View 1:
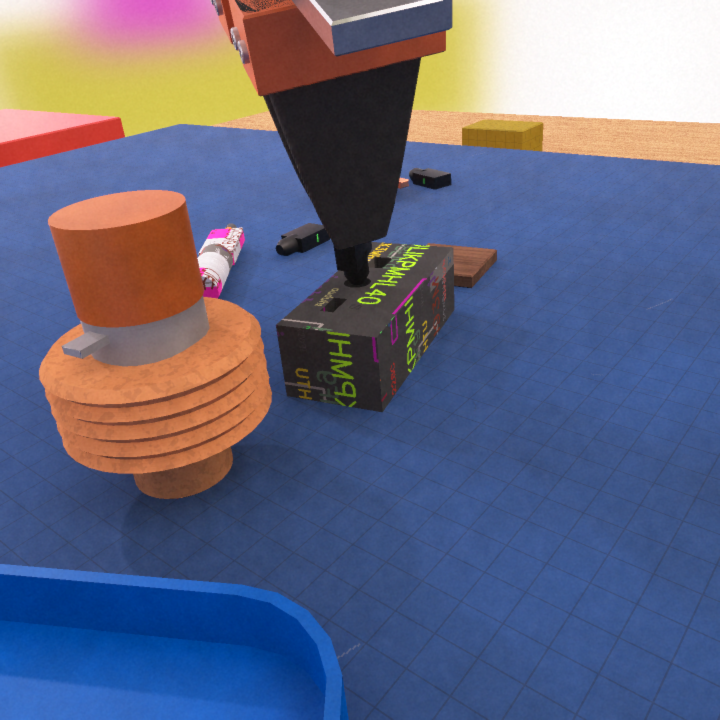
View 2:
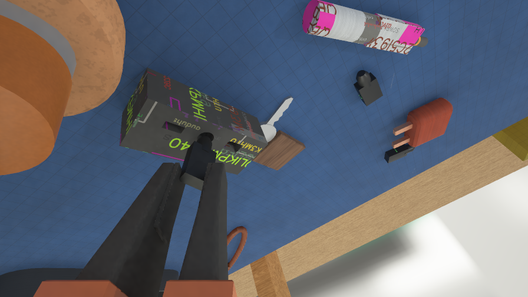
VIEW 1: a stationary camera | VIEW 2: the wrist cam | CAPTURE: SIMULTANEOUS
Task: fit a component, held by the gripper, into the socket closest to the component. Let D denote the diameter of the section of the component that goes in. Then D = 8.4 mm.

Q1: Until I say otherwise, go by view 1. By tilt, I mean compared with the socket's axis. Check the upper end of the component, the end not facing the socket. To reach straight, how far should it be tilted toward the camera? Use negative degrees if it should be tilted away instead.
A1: -18°
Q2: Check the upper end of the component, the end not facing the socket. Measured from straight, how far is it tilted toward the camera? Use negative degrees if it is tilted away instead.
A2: 18°
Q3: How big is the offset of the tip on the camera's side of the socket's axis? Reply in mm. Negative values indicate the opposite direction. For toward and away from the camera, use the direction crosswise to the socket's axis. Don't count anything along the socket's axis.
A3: 0
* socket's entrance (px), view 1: (357, 282)
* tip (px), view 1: (357, 280)
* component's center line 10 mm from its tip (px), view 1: (354, 256)
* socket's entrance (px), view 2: (205, 138)
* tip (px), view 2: (205, 139)
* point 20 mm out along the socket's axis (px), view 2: (211, 166)
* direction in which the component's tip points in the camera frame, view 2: [0.00, -0.69, 0.72]
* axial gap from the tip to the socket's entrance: 1 mm
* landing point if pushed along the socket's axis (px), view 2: (205, 138)
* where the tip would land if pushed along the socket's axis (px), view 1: (357, 282)
